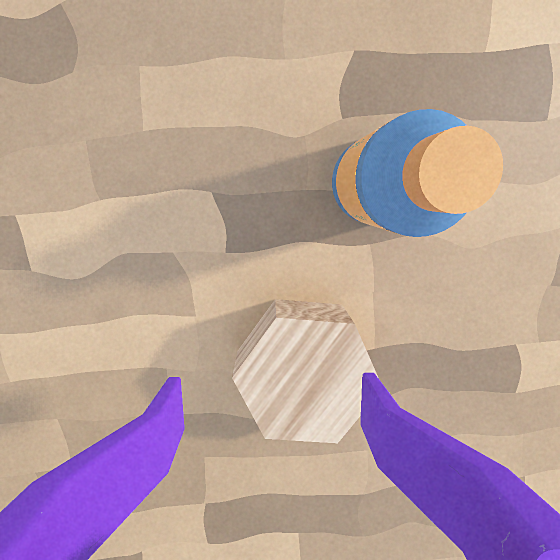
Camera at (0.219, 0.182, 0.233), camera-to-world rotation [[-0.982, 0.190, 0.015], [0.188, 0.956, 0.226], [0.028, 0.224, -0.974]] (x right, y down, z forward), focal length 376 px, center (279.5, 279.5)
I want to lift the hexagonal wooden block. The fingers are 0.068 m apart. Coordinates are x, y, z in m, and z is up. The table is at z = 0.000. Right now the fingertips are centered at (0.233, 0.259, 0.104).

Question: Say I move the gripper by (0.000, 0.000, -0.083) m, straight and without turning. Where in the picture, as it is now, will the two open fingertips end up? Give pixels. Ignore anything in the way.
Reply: (214, 327) and (328, 325)

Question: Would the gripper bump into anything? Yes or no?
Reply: Yes

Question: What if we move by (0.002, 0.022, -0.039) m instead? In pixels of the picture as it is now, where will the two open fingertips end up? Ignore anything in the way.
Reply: (207, 402) and (345, 398)

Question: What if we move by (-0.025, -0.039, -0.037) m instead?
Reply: (233, 273) and (383, 271)
